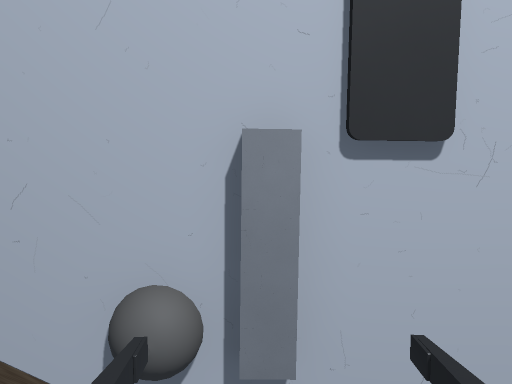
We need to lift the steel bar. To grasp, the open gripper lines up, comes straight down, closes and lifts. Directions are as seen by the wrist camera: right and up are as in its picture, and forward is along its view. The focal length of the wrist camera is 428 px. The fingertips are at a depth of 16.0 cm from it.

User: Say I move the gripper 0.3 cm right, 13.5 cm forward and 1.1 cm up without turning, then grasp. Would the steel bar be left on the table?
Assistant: Yes.

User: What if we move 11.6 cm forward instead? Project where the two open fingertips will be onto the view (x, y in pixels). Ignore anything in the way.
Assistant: [193, 282] and [345, 281]

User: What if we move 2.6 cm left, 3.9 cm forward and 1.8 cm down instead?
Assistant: [112, 355] and [323, 354]

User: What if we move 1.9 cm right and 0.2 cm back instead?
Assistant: [198, 350] and [463, 348]

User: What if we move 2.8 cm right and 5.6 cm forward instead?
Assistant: [231, 307] and [425, 306]

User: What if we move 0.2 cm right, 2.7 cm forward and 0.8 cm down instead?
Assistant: [169, 343] and [393, 342]

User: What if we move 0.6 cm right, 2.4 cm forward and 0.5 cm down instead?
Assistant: [175, 340] and [403, 339]

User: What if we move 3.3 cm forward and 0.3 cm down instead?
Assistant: [166, 327] and [383, 325]
